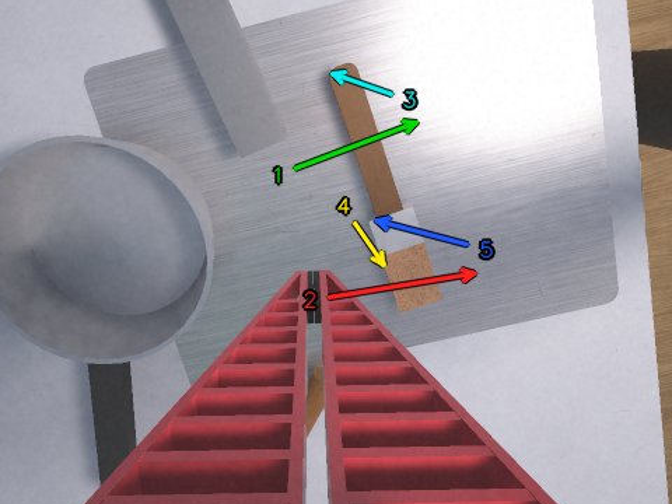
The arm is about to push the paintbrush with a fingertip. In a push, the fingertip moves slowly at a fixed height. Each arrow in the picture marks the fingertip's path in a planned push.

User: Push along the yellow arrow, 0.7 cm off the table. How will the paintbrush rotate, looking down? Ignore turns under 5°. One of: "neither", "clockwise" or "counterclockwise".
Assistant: neither
